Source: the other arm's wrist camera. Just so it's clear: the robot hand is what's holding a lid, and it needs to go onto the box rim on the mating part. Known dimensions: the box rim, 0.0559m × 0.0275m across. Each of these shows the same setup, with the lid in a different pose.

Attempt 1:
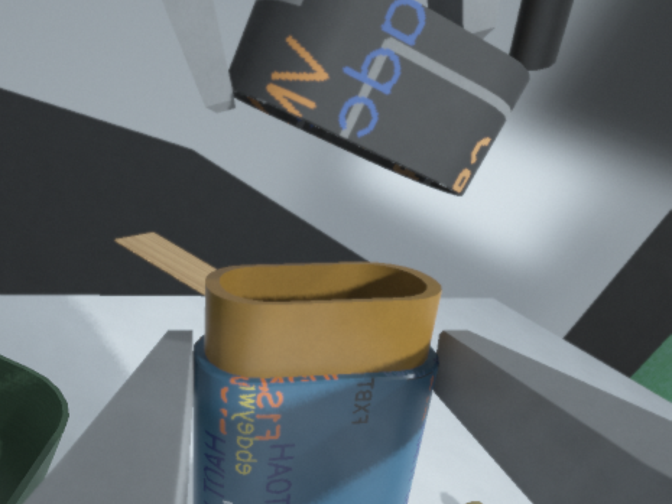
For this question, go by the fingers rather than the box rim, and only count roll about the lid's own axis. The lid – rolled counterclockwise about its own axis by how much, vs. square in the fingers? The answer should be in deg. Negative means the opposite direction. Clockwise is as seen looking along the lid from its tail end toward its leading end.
9
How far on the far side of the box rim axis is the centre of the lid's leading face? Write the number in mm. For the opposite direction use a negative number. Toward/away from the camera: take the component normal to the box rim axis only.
7.4
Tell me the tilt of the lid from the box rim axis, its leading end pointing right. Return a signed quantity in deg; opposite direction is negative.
-20
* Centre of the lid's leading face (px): (342, 144)
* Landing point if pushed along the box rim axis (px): (328, 271)
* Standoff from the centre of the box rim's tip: 30.3 mm

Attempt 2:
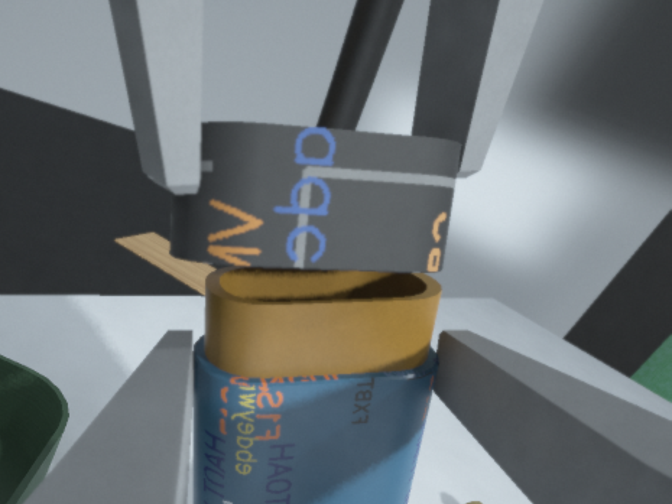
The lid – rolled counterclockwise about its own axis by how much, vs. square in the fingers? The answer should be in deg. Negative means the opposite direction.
-12
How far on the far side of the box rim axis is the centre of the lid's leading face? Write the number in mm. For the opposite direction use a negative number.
-7.0
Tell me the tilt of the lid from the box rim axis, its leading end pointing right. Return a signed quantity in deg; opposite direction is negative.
0
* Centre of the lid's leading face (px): (304, 261)
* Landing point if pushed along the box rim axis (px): (301, 289)
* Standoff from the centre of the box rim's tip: 6.6 mm

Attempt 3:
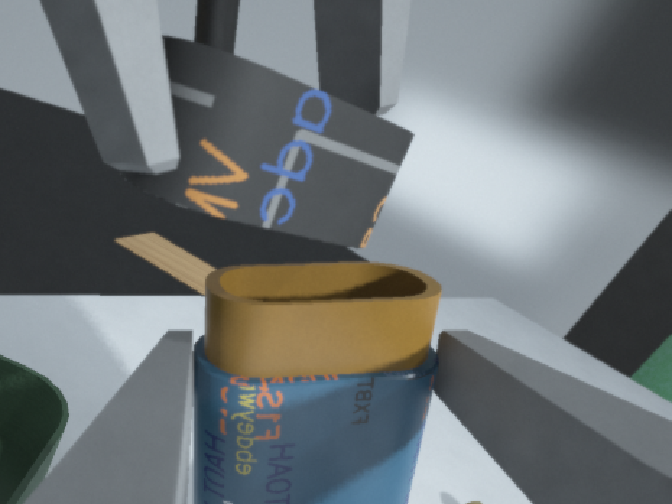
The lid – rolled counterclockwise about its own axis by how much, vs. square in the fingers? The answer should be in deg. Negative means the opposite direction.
-11
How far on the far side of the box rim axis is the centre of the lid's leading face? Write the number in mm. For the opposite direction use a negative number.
-4.6
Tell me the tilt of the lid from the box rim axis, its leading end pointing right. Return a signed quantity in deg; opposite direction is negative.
-17
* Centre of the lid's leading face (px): (250, 211)
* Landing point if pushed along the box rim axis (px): (247, 282)
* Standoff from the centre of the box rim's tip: 16.8 mm

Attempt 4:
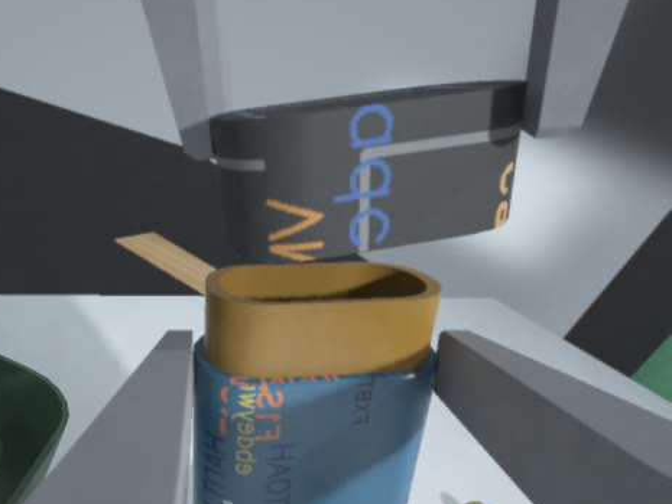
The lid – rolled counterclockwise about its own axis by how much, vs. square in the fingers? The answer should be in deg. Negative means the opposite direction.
28
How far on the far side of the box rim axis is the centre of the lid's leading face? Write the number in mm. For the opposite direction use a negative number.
-4.0
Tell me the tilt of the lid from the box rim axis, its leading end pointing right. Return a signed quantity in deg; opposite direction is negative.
7
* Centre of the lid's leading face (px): (361, 227)
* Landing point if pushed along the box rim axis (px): (352, 289)
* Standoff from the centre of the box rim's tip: 14.5 mm

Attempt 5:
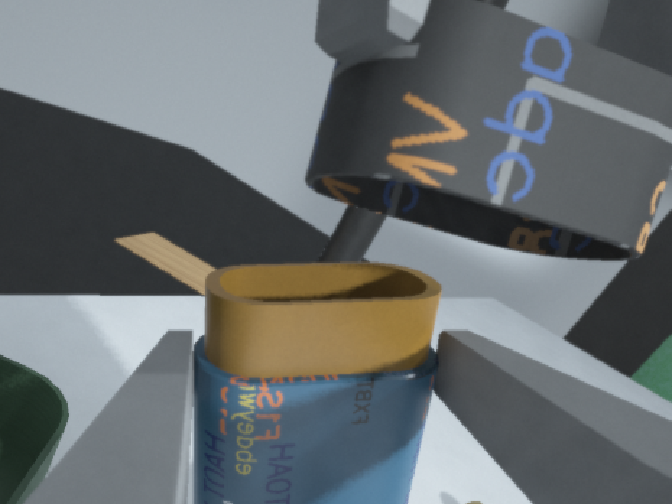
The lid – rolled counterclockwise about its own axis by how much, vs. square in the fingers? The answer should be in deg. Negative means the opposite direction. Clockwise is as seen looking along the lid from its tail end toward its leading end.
-14
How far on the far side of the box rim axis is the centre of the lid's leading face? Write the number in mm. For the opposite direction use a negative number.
-16.5
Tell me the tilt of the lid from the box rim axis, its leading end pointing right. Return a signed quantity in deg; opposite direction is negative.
-6
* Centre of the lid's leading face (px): (464, 221)
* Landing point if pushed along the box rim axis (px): (442, 323)
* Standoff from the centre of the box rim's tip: 20.3 mm

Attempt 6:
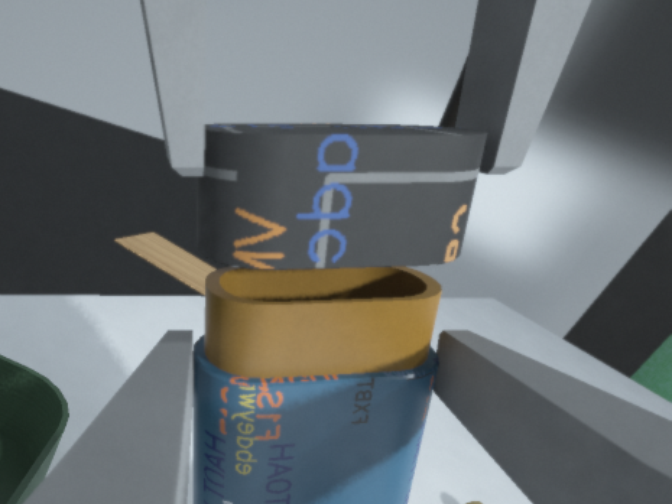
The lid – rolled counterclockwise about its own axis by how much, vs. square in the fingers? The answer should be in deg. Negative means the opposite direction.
0
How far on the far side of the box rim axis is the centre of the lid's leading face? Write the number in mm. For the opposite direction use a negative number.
0.0
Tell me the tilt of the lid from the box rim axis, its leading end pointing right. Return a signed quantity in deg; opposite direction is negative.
0
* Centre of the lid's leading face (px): (326, 246)
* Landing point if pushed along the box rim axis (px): (322, 280)
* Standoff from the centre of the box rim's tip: 8.4 mm

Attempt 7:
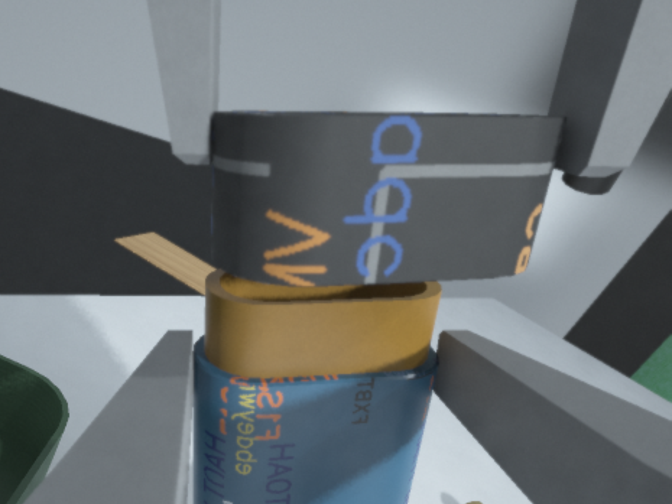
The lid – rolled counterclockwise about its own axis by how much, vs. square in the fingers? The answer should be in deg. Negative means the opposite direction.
16
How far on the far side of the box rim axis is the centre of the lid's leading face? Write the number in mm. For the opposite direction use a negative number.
-18.5
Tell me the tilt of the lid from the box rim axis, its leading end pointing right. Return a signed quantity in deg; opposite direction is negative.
0
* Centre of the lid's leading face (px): (365, 256)
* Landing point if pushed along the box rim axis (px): (357, 314)
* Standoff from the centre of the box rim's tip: 12.2 mm

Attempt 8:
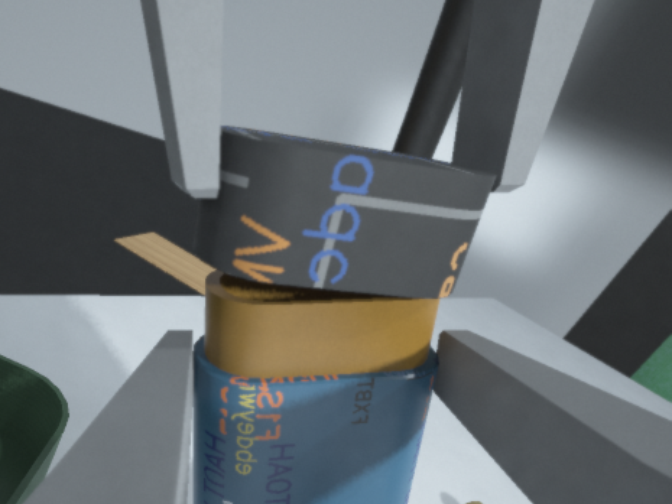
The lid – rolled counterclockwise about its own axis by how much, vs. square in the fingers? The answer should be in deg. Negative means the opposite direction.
-4
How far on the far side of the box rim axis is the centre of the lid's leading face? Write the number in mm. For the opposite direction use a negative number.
-3.7
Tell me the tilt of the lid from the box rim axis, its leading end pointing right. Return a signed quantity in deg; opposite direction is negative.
-8
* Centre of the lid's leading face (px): (322, 266)
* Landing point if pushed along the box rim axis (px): (320, 285)
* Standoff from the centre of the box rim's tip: 4.8 mm
